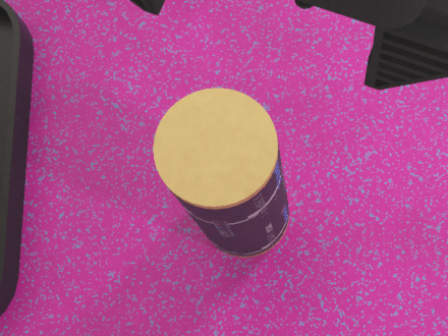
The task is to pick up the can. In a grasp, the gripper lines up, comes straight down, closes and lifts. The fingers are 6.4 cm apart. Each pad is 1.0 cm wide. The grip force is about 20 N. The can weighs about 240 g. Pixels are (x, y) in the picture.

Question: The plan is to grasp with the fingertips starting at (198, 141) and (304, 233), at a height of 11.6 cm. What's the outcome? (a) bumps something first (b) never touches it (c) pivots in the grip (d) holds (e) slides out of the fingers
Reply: a
